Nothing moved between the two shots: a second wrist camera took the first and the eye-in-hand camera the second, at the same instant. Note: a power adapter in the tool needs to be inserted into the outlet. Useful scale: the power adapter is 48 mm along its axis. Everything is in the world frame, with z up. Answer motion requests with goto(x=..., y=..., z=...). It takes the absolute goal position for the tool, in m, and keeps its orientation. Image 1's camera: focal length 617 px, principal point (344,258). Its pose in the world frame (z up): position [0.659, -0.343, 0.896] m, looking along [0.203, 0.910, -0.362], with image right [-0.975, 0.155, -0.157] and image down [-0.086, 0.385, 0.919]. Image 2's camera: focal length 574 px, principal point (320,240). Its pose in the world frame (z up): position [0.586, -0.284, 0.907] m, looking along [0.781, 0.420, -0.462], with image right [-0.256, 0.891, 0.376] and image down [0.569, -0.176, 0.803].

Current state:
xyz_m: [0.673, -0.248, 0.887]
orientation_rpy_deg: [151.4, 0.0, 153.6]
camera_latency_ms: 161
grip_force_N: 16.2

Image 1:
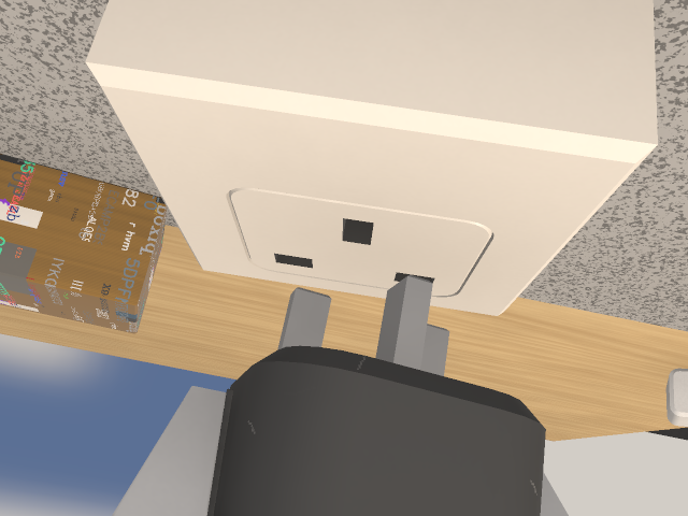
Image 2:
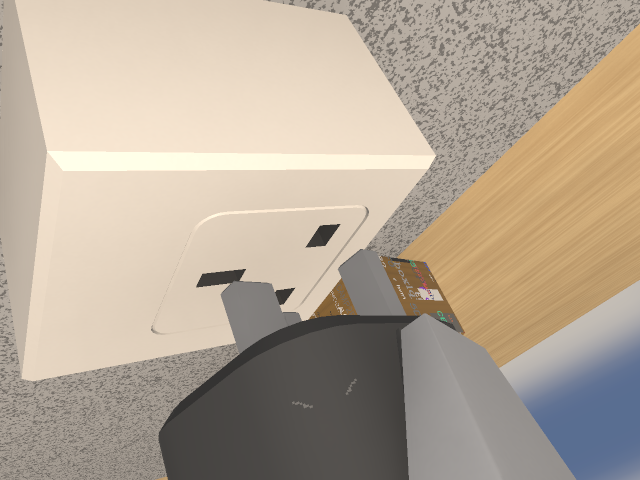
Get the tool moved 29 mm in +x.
goto(x=0.702, y=-0.248, z=0.887)

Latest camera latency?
161 ms
